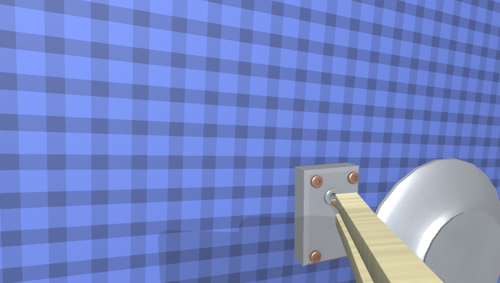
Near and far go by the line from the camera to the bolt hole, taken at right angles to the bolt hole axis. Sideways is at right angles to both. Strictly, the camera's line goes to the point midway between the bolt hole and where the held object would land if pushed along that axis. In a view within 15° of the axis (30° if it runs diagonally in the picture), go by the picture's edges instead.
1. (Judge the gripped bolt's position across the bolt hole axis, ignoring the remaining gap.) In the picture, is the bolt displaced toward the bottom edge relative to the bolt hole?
Yes
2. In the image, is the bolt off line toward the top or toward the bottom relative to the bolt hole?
Toward the bottom
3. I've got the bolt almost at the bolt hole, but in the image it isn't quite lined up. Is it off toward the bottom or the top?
bottom
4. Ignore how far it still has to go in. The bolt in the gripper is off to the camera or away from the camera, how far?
To the camera, 2.6 mm.
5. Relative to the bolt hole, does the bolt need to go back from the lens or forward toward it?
Back from the lens, 2.6 mm.
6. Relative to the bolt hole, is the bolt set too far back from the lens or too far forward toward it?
Too far forward toward the lens, 2.6 mm.
